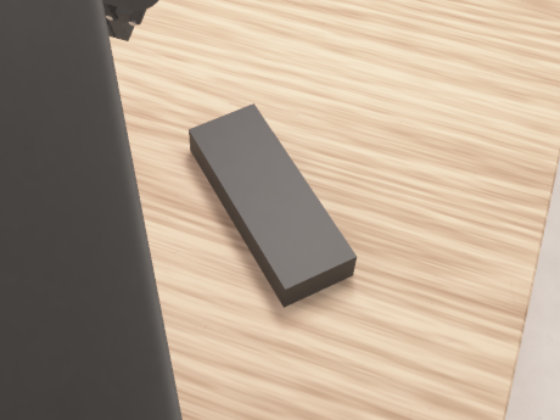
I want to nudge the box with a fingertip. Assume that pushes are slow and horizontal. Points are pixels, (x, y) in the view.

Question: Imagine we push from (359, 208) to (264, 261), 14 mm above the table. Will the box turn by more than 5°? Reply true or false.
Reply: true
